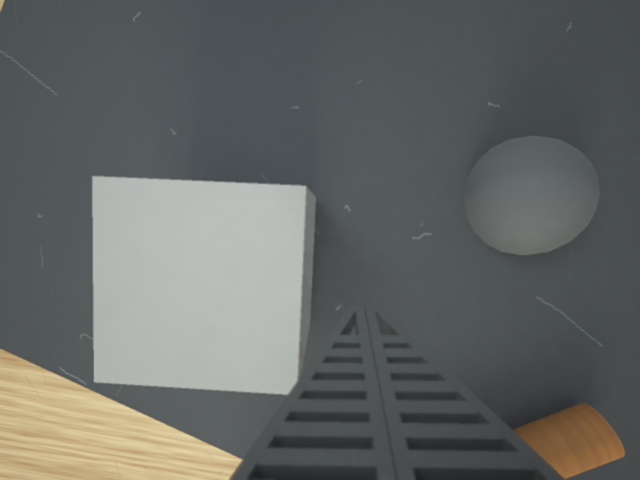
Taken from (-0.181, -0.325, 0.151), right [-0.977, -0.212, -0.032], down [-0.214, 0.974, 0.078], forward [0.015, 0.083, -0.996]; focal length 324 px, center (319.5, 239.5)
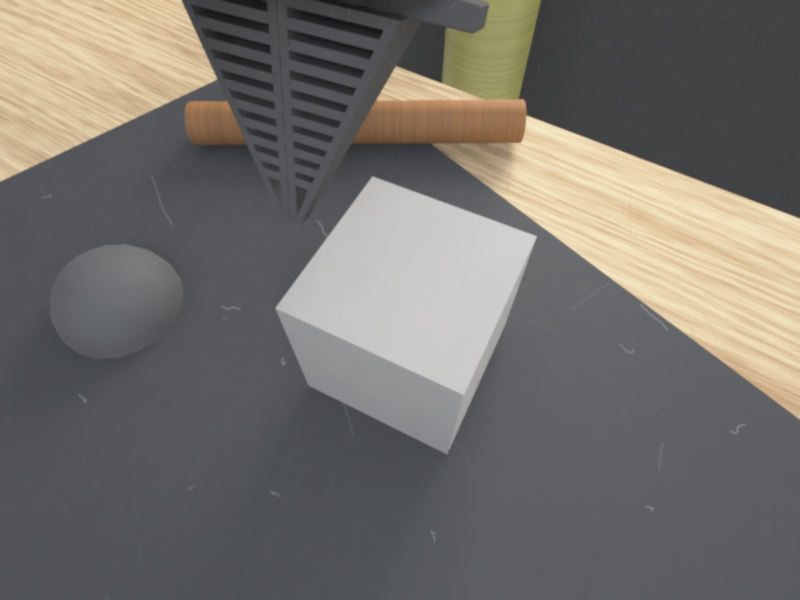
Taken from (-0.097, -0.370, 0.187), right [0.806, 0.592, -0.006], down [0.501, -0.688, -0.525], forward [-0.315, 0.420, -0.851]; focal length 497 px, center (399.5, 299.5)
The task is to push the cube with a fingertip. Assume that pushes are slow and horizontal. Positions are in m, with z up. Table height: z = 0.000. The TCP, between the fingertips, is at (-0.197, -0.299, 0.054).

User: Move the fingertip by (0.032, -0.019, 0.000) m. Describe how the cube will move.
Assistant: It slides, and turns counterclockwise by about 20° (seen from above).

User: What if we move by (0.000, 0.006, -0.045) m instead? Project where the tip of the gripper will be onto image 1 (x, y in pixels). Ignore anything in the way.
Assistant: (350, 293)

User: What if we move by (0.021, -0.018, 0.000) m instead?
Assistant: (307, 239)

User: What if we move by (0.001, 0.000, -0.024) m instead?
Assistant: (355, 292)
